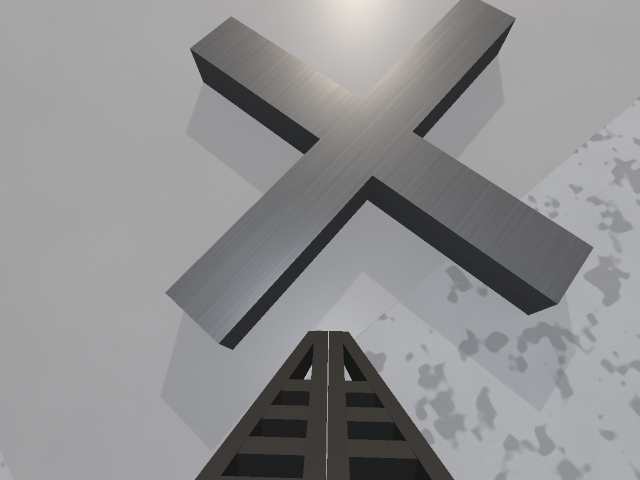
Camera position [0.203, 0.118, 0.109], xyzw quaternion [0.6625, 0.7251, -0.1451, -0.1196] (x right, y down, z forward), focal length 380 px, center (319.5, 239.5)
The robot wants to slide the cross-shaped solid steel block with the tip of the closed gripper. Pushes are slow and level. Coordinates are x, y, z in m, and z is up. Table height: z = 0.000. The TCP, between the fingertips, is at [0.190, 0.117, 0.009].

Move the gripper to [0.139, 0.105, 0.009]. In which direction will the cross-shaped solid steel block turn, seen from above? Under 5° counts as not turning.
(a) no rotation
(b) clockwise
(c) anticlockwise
b

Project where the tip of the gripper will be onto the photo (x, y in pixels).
[302, 164]

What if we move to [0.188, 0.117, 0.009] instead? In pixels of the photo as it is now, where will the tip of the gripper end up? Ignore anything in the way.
[329, 328]

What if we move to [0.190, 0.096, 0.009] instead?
[249, 331]

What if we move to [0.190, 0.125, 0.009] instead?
[359, 341]
